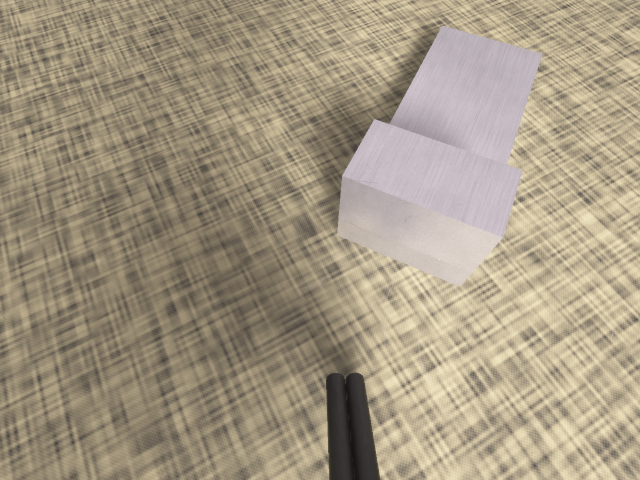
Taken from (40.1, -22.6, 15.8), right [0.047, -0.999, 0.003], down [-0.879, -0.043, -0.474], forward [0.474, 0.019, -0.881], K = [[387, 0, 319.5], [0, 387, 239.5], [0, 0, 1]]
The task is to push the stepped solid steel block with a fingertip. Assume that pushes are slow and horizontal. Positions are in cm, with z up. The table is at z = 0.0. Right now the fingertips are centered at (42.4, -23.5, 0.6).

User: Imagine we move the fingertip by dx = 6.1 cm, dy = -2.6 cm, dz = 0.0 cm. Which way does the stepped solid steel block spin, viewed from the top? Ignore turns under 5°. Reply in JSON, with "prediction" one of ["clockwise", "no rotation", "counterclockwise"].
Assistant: {"prediction": "no rotation"}
